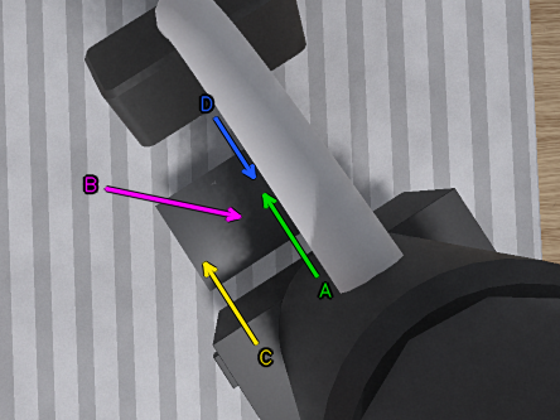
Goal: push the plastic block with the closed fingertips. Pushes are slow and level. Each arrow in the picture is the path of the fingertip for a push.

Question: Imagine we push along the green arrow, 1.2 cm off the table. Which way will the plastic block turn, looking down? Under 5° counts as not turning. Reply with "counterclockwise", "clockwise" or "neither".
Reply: counterclockwise
